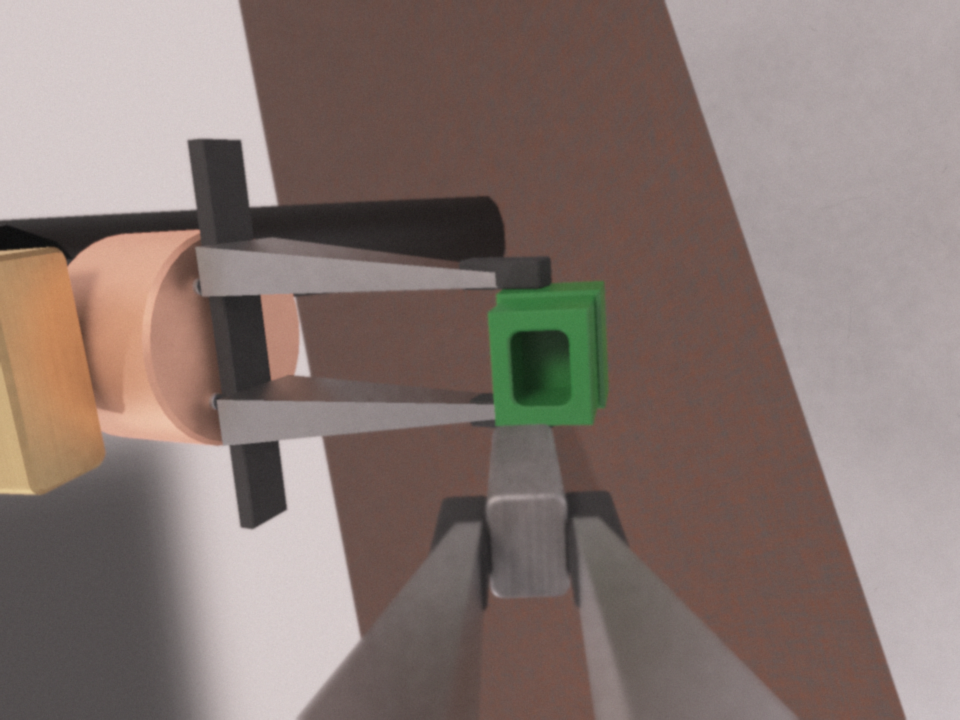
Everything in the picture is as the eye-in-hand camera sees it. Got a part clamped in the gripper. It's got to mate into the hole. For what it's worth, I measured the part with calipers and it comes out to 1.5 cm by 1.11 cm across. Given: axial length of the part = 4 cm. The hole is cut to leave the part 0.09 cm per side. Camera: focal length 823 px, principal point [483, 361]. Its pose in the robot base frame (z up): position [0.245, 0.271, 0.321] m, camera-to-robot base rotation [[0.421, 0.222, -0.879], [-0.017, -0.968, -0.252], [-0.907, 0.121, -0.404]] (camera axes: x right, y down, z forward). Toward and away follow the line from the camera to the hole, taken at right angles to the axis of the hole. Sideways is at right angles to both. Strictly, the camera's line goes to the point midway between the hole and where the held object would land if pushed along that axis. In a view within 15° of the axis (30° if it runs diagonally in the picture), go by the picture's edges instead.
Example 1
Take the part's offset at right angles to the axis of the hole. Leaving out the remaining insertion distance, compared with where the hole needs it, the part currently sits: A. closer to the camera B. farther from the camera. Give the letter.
B
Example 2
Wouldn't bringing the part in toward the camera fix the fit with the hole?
Yes
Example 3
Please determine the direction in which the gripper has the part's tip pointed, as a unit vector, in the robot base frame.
[-0.89, -0.08, -0.45]
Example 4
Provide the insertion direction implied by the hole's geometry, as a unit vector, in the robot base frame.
[-0.81, -0.04, -0.59]
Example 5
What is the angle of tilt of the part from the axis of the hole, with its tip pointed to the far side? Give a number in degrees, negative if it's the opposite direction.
6.4
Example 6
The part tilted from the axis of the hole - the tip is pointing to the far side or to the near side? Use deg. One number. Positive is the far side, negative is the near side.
6.4
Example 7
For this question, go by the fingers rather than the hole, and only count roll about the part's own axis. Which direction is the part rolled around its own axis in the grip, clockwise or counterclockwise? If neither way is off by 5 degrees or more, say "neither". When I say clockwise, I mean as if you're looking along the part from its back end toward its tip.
neither
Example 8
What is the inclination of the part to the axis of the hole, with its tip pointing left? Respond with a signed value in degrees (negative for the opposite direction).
7.3
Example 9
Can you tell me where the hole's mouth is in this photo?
[540, 369]
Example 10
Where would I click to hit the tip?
[524, 463]
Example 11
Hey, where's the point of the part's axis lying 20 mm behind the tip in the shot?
[525, 499]
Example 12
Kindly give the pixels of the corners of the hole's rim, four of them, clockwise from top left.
[508, 331], [568, 329], [572, 406], [513, 407]
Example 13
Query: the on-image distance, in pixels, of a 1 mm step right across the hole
4.7
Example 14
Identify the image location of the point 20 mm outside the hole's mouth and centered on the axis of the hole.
[526, 392]
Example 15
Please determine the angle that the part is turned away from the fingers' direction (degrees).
0.0
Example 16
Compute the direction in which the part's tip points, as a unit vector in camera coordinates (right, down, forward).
[0.03, -0.17, 0.98]
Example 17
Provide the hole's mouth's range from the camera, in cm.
17.7 cm
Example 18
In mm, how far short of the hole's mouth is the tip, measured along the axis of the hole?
Hard to tell when looking along the axis: probably 16 to 35 mm. A side view would help.
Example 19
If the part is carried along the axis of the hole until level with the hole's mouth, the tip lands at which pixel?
[542, 421]
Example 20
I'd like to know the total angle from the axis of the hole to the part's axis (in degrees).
9.7
